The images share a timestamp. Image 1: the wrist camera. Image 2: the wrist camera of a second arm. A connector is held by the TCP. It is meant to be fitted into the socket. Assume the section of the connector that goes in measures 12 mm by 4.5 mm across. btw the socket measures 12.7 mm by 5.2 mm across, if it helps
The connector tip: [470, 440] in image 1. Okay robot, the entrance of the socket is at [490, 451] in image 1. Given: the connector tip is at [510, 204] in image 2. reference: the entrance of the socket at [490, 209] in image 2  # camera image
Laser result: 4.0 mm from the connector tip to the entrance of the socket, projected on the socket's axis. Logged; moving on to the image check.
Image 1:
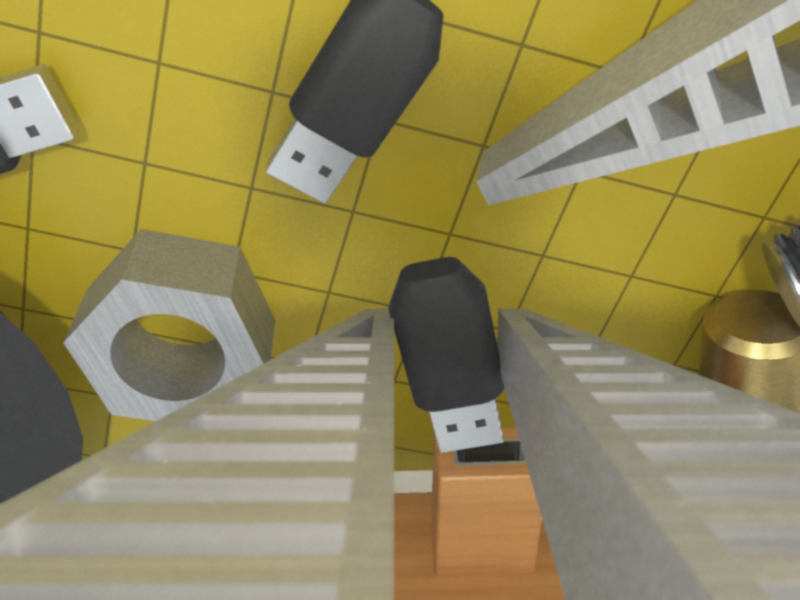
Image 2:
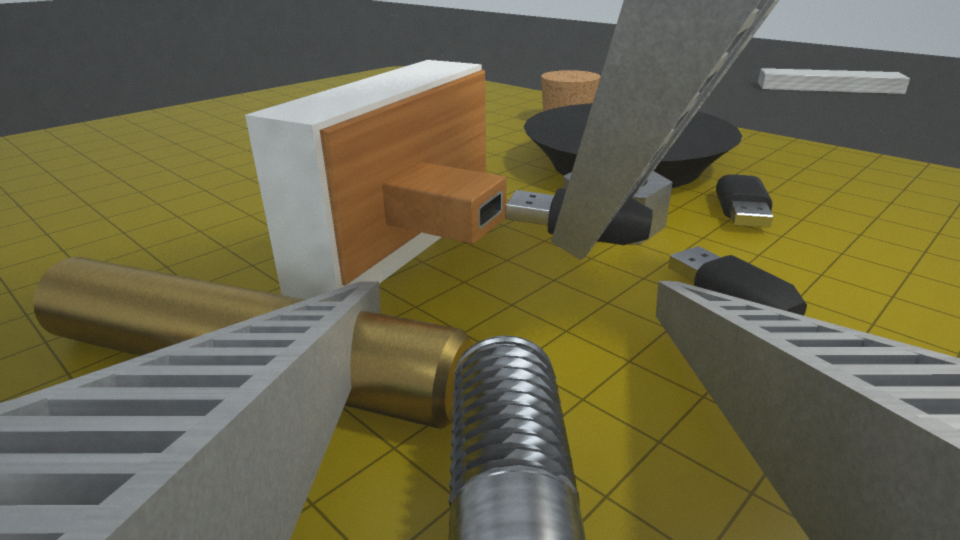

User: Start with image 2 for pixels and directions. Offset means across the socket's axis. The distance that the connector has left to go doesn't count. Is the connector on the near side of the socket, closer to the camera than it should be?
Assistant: No
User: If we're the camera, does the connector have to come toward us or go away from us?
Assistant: toward us
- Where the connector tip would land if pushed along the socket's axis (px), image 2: [497, 201]
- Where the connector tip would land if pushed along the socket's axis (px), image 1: [469, 455]
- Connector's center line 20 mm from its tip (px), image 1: [450, 356]
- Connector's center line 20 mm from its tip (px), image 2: [582, 214]
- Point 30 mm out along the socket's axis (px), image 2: [594, 229]
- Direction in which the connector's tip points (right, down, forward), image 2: [-0.97, -0.16, 0.20]
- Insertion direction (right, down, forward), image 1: [0.00, 0.81, 0.59]
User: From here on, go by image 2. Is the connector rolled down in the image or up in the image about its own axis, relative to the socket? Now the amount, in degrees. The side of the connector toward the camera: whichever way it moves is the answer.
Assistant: 2° up
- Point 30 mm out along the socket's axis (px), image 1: [501, 327]
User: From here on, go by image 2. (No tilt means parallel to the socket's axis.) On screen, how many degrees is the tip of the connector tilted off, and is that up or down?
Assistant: 2°, down
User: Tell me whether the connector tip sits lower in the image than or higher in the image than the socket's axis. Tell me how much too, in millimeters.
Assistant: 2 mm higher
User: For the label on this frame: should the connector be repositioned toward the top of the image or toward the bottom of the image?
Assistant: Bottom
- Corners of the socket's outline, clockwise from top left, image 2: [479, 208], [500, 192], [500, 210], [480, 226]
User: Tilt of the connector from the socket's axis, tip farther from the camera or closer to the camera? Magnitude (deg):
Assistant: 13° closer
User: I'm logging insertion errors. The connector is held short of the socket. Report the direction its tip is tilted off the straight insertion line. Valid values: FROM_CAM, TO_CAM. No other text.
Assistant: TO_CAM
